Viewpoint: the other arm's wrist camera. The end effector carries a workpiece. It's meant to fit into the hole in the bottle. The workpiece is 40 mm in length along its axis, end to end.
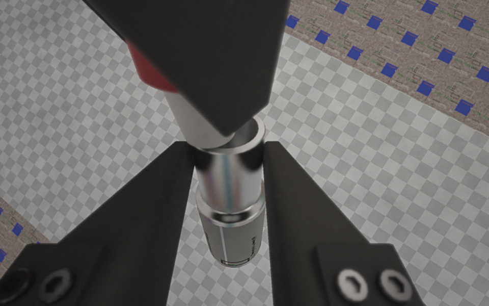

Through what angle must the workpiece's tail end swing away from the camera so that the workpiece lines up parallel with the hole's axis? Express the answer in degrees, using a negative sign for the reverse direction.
1
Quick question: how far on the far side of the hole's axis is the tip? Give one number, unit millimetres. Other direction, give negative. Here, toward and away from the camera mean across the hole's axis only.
-2.8
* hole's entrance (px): [226, 127]
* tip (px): [209, 131]
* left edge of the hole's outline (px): [194, 130]
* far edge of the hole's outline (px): [224, 110]
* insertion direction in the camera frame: [0.00, 0.73, 0.68]
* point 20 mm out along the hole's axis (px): [223, 81]
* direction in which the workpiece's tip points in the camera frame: [0.00, 0.73, 0.69]
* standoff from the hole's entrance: 0.9 mm
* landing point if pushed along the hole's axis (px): [209, 133]
